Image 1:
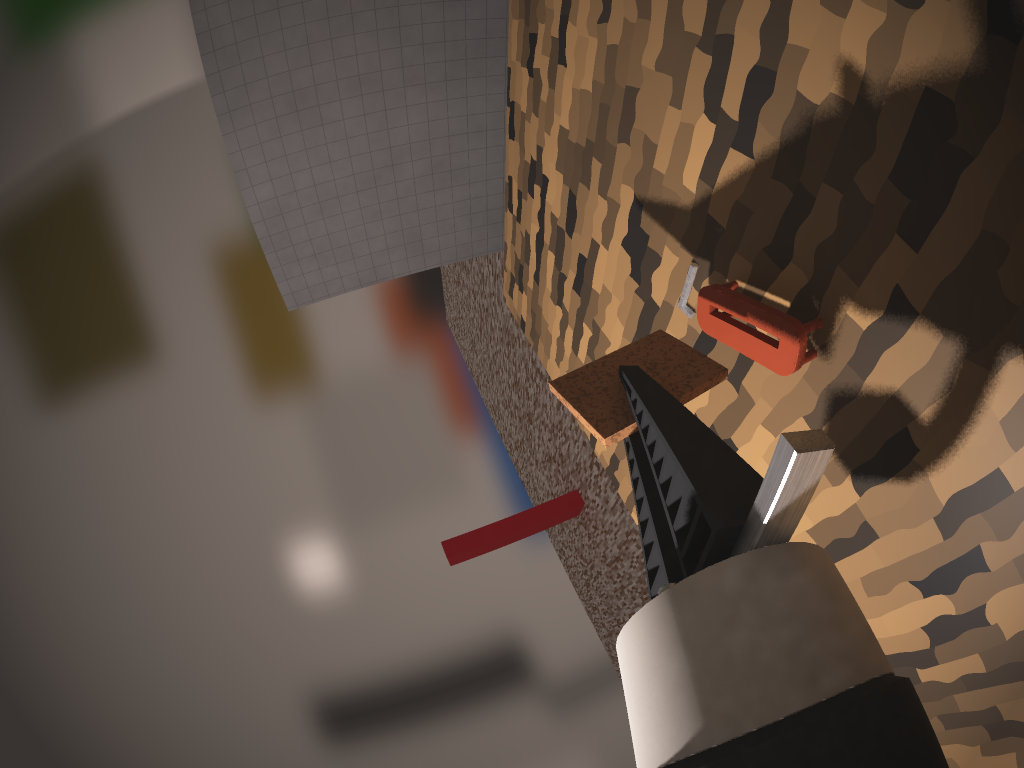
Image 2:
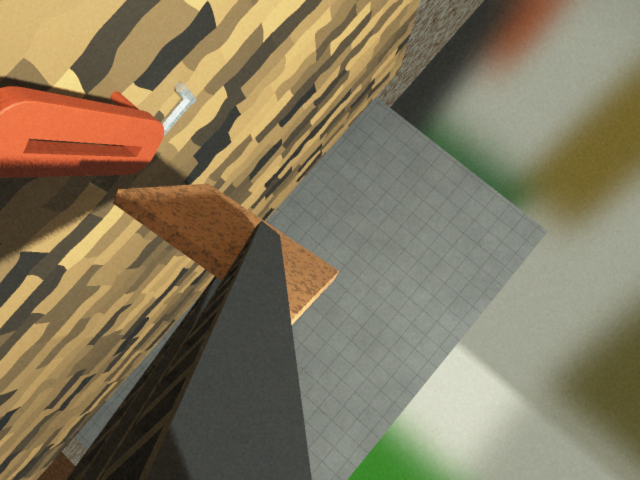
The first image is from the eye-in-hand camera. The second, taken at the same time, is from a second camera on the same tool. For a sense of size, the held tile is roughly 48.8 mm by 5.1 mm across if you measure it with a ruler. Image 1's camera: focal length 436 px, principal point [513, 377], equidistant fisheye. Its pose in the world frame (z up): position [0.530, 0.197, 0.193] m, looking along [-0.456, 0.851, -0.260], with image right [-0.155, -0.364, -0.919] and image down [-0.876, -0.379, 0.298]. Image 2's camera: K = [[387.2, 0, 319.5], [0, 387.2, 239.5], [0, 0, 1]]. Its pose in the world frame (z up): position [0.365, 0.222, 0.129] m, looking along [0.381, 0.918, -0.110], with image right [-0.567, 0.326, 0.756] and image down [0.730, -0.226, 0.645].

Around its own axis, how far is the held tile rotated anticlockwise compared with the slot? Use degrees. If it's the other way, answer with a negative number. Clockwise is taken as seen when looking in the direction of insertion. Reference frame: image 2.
0

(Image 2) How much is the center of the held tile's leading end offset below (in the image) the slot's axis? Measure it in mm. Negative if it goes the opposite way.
-6.8

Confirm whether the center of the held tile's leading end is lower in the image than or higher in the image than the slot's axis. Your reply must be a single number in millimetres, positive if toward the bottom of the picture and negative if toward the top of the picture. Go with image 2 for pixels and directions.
-6.8

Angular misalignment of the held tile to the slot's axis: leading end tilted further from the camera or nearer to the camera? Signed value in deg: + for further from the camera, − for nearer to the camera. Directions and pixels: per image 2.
+4

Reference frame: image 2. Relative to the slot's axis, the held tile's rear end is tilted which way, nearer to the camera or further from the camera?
Nearer

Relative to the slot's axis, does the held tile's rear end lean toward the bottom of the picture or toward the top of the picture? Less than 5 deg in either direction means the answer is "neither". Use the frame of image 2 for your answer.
Up

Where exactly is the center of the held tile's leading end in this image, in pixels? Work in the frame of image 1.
[692, 351]

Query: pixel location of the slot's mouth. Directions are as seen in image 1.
[742, 325]

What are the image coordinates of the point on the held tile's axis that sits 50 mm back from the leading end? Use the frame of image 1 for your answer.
[607, 395]

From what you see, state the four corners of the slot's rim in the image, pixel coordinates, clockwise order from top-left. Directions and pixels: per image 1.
[709, 304], [779, 338], [778, 349], [709, 313]

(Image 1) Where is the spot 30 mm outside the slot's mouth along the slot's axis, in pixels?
[701, 340]

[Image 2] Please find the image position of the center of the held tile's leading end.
[167, 191]

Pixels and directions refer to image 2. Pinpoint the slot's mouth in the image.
[92, 149]

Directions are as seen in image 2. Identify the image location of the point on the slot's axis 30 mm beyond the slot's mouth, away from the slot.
[148, 200]

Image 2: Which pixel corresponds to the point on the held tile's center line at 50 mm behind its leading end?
[277, 267]

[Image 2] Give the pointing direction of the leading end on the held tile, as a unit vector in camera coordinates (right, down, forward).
[-0.83, -0.54, 0.15]

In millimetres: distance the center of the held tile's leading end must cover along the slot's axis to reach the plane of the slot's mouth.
33.2 mm

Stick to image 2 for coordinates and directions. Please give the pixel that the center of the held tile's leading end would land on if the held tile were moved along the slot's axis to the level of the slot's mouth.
[104, 135]

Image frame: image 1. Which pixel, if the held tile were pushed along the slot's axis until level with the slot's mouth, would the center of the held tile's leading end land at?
[737, 334]
